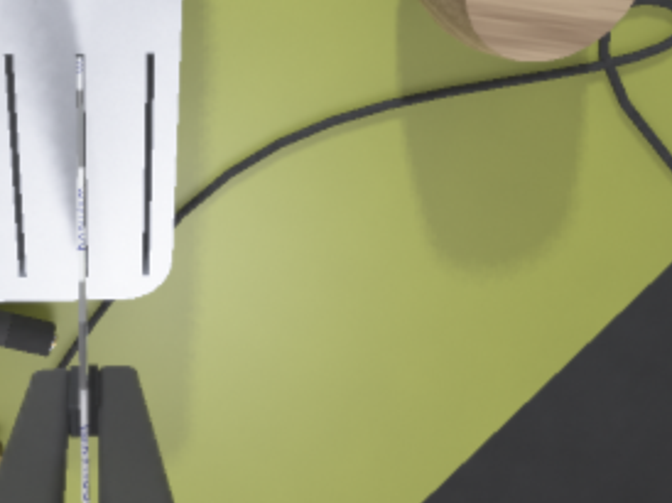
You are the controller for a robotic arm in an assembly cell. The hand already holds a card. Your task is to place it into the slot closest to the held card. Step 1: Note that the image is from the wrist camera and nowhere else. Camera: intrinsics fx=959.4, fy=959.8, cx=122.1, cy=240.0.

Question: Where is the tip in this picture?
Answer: (82, 175)
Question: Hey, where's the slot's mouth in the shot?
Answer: (82, 173)
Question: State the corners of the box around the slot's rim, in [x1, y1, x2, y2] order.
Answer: [75, 56, 88, 274]
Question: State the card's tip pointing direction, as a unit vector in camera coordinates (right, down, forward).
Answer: [-0.04, -0.54, 0.84]
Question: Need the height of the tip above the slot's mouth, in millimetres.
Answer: 1 mm
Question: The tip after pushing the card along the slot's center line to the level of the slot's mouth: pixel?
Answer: (82, 173)
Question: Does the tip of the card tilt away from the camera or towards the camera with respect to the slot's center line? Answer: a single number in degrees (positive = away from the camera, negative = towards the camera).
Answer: 0.0
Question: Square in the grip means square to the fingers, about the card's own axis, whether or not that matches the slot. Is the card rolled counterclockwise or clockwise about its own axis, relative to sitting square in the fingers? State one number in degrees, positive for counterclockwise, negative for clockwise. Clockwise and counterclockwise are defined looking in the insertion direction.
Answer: -2.3
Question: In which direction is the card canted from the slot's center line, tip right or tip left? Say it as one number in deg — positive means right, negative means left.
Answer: -0.3
